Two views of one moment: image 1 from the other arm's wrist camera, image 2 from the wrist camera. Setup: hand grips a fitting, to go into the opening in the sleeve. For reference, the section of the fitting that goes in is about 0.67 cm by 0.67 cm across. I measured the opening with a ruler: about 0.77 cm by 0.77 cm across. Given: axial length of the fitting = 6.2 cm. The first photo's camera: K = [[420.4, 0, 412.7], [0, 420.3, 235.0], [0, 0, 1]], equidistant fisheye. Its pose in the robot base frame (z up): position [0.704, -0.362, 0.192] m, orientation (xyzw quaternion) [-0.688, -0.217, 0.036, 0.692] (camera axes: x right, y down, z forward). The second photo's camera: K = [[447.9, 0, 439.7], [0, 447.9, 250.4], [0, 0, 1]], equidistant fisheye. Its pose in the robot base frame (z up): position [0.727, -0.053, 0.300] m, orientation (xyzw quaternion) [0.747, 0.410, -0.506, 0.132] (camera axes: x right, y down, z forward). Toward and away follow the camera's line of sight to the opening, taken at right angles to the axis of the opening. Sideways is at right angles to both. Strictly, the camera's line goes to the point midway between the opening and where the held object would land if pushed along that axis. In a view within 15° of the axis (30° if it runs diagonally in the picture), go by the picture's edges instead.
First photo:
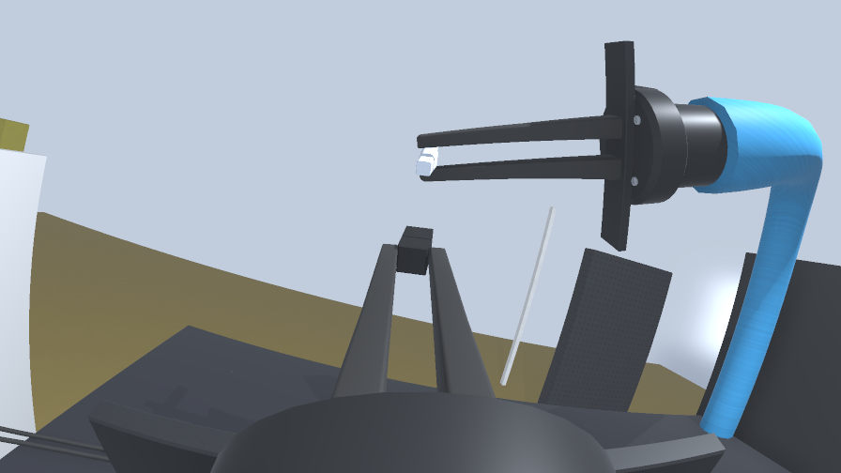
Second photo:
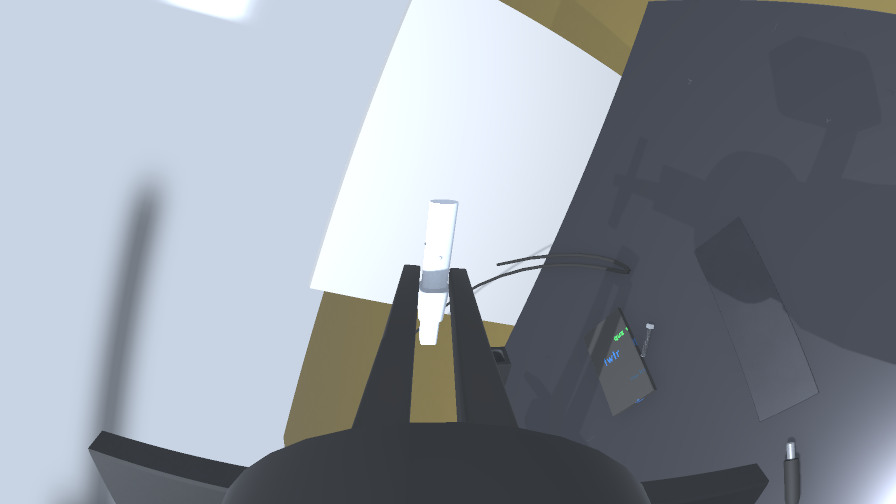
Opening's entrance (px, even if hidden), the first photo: [418, 239]
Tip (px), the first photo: [423, 168]
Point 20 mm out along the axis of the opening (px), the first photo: [423, 225]
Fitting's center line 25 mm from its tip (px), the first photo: [428, 159]
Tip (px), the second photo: [427, 339]
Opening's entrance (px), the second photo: [495, 355]
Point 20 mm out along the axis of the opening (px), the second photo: [504, 320]
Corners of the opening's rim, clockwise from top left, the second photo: [484, 350], [501, 349], [505, 361], [488, 362]
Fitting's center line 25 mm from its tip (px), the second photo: [433, 290]
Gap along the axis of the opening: 9 mm
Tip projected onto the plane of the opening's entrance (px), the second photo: [425, 355]
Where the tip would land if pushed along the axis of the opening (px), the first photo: [421, 172]

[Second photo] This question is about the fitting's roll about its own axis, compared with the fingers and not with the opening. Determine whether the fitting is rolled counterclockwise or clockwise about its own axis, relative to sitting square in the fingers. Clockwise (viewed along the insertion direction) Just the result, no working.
Counterclockwise

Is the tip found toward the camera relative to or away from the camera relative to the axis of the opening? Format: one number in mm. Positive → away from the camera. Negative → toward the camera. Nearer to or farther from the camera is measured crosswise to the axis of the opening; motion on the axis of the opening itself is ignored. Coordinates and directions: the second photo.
-8
